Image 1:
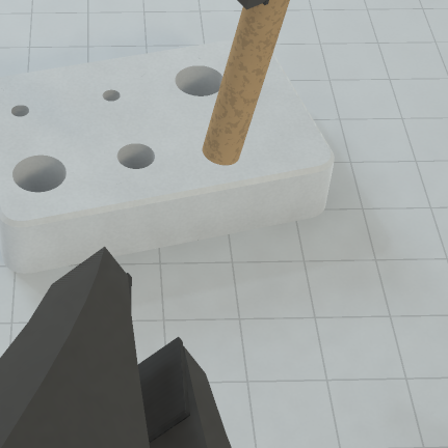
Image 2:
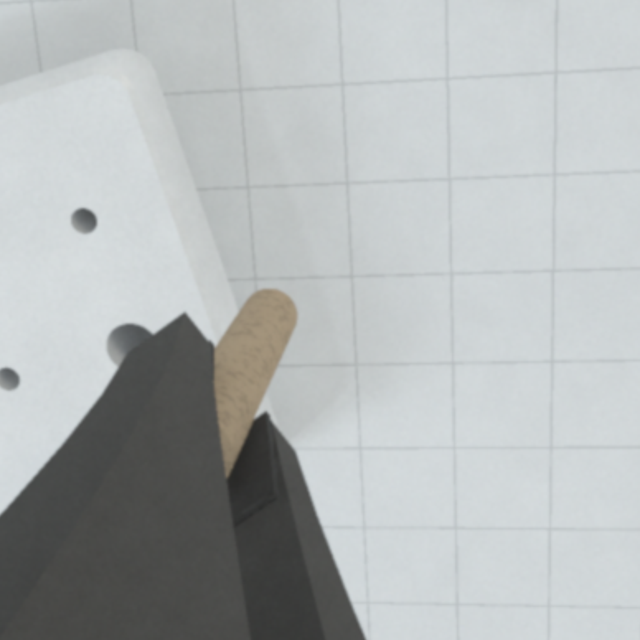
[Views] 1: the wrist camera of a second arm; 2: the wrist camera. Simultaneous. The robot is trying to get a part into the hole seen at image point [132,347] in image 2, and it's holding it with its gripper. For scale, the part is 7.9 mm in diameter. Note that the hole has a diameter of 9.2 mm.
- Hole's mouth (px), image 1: [135, 156]
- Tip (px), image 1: [220, 152]
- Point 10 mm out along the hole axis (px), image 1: [136, 124]
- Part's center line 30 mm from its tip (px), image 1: [257, 33]
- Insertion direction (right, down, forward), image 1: [0.00, 0.71, 0.70]
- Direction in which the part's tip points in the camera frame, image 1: [-0.17, 0.72, 0.67]
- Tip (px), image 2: [269, 315]
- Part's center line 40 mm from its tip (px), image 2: [221, 402]
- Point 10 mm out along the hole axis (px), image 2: [119, 373]
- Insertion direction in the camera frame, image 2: [0.15, -0.34, 0.93]
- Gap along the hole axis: 2.59 cm
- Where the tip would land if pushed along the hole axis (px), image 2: [285, 252]
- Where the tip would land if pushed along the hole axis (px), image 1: [213, 237]

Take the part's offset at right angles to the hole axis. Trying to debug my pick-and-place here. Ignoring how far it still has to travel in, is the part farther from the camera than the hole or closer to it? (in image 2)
Closer

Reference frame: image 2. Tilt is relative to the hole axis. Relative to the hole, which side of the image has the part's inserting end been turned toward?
Right

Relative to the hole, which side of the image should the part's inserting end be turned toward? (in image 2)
Left

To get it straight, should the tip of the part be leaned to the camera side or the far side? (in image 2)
Lean it 8.1° to the camera side.

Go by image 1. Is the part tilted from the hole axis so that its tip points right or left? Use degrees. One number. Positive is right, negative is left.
-9.3
